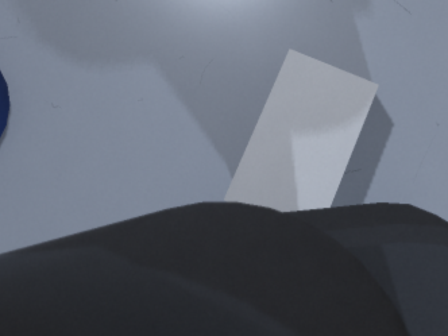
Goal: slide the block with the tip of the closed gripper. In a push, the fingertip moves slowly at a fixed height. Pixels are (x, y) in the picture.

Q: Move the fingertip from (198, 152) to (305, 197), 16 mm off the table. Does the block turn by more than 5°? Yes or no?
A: Yes
